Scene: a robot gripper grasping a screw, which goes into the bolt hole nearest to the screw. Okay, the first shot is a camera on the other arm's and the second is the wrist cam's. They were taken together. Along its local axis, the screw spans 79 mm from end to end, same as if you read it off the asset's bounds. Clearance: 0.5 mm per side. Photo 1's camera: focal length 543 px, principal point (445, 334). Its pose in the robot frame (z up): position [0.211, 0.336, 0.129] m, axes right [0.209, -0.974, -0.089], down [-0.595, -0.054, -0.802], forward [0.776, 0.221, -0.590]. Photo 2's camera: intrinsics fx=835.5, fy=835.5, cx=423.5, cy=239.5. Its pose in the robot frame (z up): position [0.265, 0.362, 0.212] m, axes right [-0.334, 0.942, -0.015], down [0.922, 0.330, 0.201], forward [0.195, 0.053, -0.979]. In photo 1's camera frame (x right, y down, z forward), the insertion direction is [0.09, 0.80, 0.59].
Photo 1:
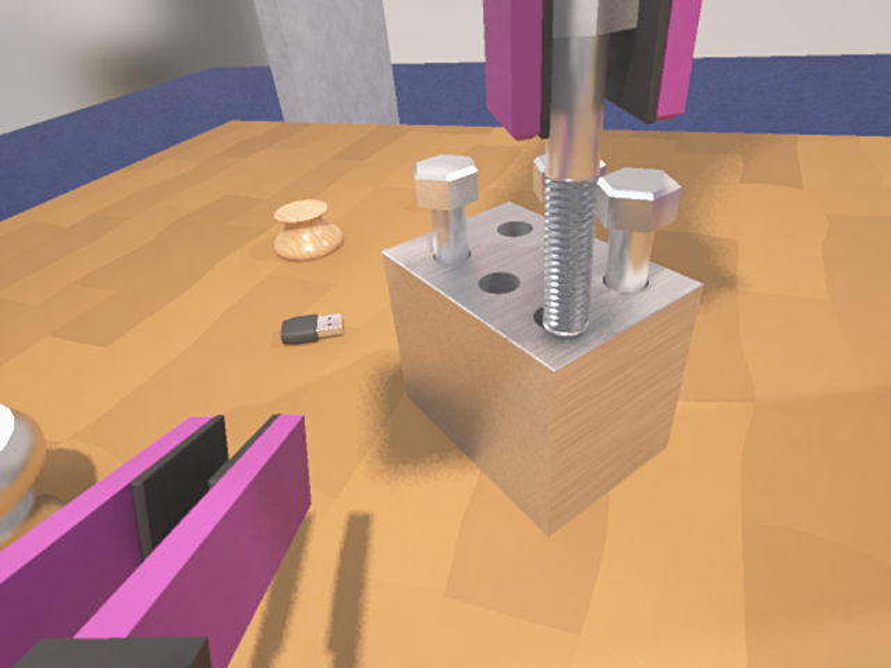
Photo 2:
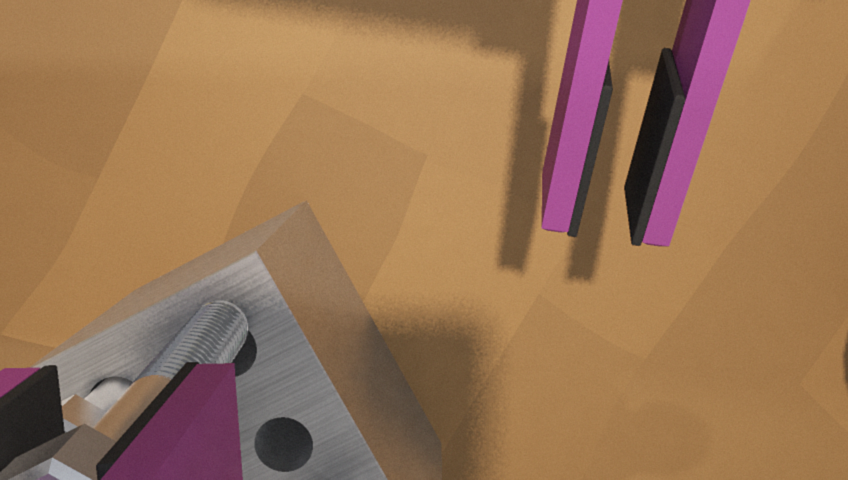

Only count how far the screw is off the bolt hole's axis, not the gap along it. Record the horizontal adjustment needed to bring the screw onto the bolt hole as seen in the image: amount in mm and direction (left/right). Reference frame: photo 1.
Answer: 2.3 mm left
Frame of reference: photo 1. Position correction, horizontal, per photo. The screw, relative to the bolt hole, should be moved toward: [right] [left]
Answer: Left
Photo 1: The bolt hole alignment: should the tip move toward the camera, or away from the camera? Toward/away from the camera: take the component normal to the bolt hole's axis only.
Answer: away
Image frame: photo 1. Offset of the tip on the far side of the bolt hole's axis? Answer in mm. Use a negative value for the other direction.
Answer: -5.2
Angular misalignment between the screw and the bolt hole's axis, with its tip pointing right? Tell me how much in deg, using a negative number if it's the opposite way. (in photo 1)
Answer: 0
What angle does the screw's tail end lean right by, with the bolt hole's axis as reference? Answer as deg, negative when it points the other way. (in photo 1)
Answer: 0
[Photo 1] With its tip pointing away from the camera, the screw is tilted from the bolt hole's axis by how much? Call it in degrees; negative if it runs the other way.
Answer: -2
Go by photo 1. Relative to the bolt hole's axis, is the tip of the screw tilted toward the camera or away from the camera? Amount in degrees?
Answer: toward, 2°
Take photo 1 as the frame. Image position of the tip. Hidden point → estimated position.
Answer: (565, 324)
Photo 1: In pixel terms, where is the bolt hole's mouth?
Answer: (557, 317)
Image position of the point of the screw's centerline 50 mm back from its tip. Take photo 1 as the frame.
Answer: (574, 128)
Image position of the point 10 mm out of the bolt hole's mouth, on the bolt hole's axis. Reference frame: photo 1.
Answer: (558, 285)
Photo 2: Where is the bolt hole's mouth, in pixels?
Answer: (226, 349)
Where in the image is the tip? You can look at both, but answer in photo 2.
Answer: (221, 325)
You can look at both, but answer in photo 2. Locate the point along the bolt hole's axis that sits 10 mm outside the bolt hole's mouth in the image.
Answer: (214, 365)
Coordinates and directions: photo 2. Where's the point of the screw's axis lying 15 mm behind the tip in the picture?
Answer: (201, 351)
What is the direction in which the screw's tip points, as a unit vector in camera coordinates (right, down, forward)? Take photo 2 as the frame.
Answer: [0.02, -0.23, 0.97]
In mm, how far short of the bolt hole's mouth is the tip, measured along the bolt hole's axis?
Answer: 1.5 mm
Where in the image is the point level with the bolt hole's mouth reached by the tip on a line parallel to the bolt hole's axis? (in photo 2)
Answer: (223, 323)
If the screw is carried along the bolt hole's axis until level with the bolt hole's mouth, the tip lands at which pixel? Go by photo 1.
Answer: (565, 328)
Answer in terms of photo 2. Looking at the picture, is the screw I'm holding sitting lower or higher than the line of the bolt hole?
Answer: higher
